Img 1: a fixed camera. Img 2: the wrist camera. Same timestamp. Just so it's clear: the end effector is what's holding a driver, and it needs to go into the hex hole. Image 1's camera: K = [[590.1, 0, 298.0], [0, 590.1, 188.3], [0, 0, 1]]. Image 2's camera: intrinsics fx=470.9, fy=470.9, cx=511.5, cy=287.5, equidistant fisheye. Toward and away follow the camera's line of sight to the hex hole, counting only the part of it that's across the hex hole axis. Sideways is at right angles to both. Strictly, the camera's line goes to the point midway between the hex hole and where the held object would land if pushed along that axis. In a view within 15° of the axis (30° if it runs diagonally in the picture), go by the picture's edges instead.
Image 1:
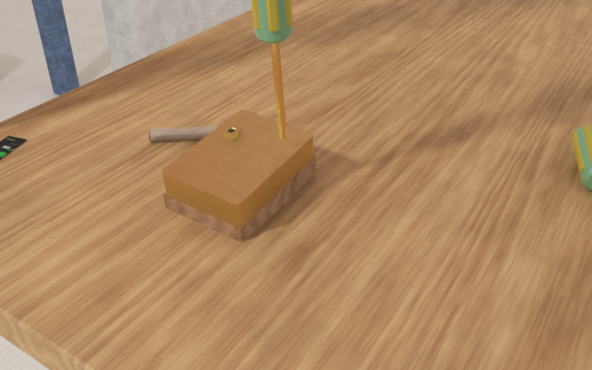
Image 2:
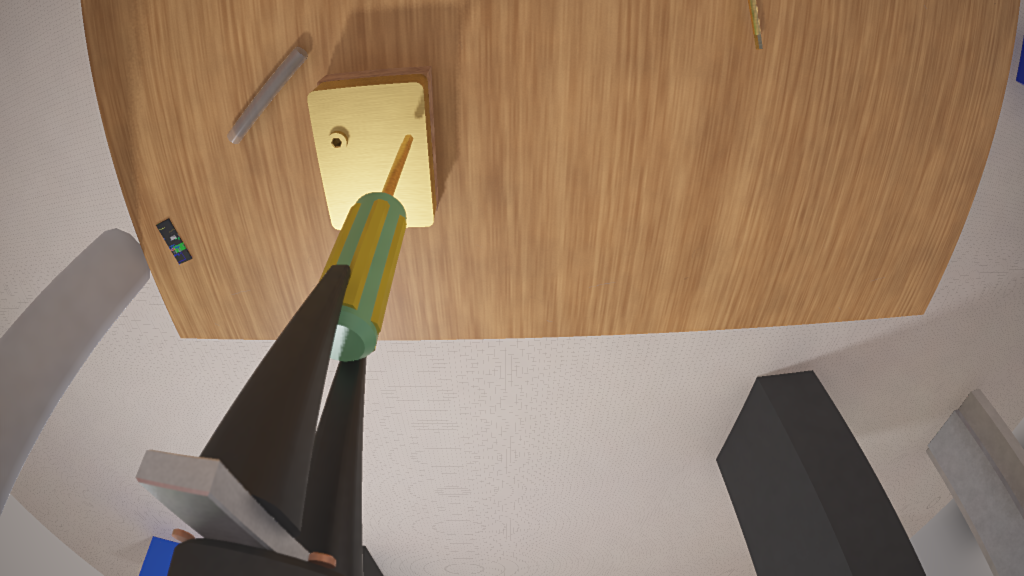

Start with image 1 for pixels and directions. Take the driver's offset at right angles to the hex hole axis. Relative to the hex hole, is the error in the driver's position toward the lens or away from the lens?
Toward the lens
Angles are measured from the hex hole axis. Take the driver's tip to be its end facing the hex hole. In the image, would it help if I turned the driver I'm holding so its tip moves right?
No
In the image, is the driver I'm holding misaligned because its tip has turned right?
Yes
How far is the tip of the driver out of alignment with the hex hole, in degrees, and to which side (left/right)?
2 degrees, right
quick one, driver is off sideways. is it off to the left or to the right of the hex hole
to the right
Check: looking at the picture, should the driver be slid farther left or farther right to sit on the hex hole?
Farther left
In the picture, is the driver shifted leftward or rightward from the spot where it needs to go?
It's shifted rightward.
